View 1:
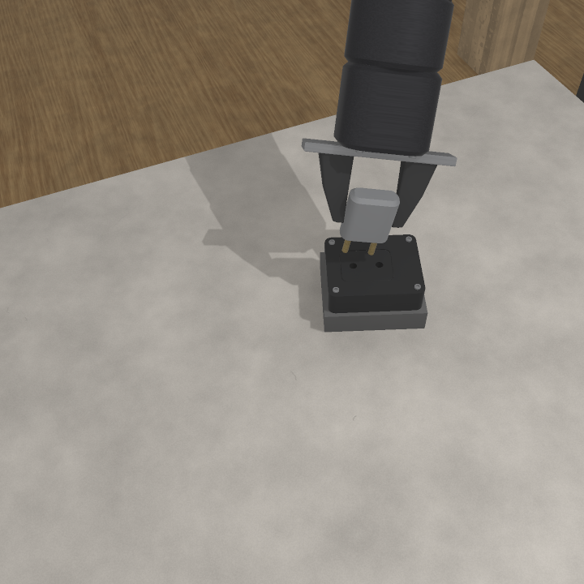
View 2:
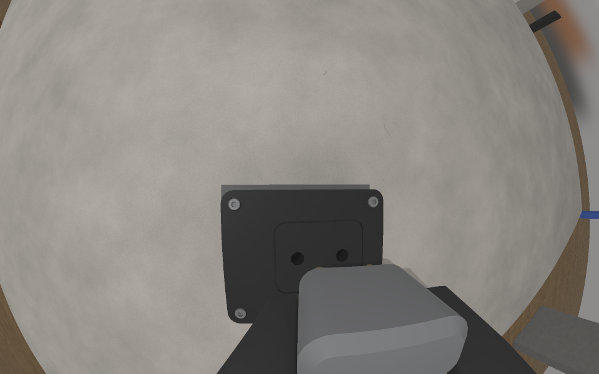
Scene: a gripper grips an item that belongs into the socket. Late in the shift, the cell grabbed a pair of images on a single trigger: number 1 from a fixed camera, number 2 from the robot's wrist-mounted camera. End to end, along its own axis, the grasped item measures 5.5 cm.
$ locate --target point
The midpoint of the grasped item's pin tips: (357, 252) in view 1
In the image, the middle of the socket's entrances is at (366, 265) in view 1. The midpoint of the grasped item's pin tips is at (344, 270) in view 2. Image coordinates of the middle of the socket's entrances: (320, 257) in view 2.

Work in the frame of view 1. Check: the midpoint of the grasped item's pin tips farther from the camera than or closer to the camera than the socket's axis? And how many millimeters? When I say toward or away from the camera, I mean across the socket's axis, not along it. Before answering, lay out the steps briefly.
View 1: tip at (357, 252), socket at (366, 265)
View 2: tip at (344, 270), socket at (320, 257)
Let g be the gap along the axis, d the offset away from view 1's camera, and s the offset to the right in view 1
s ≈ -6.7 mm
In view 1 it looks 8.8 mm out along the axis: 0.66 g + 0.75 d + 0.01 s = 8.8
In view 2 it looks 2.5 mm across the axis (right is positive): -0.78 d - 0.62 s = 2.5
Solving: g = 11.0 mm, d = 2.1 mm
So: 2.1 mm farther
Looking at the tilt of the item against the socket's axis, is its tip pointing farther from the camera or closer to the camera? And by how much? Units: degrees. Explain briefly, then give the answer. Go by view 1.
Tip at (357, 252)
50 mm back along its center line: (374, 199)
If it were straight, that would be at (361, 201)
The difference has a component of 3.0 px farther from the camera
At about 1.05 px/mm, that's 3.0 / 1.05 = 2.9 mm
Its rear end leans asin(2.9 / 50) = 3° that way, so its tip points closer to the camera
So: 3 degrees closer
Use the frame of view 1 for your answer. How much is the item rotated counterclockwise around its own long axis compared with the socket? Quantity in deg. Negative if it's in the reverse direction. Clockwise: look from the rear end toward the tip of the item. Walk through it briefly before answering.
Across its tip, its midline runs from (341, 250) to (373, 253)
Matched to the socket, that would run from (341, 250) to (373, 253)
So it's rolled about 0°
So: 0
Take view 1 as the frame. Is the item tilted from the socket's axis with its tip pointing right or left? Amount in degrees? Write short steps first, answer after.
Tip at (357, 252)
50 mm back along its center line: (374, 199)
If it were straight, that would be at (361, 201)
The difference has a component of 12.8 px right
At about 1.52 px/mm, that's 12.8 / 1.52 = 8.4 mm
Its rear end leans asin(8.4 / 50) = 10° that way, so its tip points left
So: 10 degrees left
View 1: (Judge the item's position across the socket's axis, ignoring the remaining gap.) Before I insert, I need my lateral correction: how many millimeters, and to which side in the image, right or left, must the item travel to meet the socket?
6.7 mm, right
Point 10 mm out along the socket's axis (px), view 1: (367, 256)
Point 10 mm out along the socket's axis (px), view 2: (327, 263)
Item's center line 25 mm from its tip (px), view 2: (359, 299)
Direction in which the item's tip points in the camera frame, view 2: [0.01, 0.00, 1.00]
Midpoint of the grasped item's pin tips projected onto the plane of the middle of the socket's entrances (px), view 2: (335, 263)
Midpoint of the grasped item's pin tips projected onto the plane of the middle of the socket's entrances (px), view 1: (357, 262)
